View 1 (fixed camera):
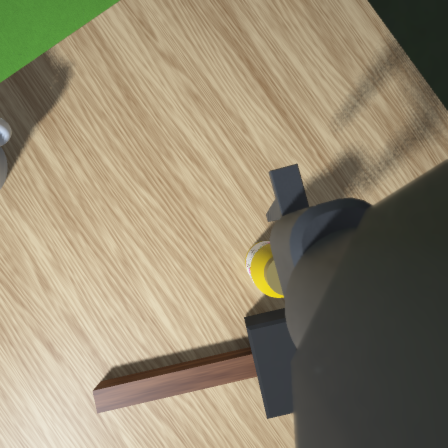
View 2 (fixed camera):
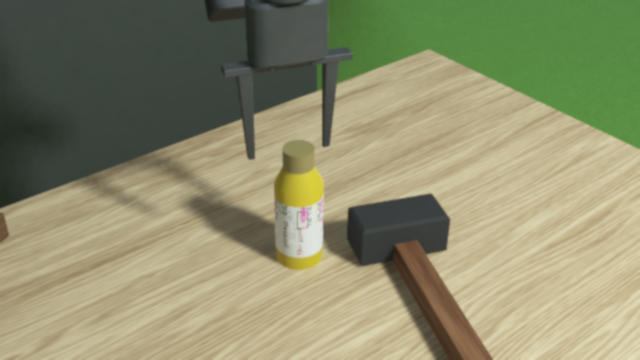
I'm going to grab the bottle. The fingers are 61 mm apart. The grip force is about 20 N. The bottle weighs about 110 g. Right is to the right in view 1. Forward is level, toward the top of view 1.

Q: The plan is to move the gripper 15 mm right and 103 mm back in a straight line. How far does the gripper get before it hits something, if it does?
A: About 27 mm
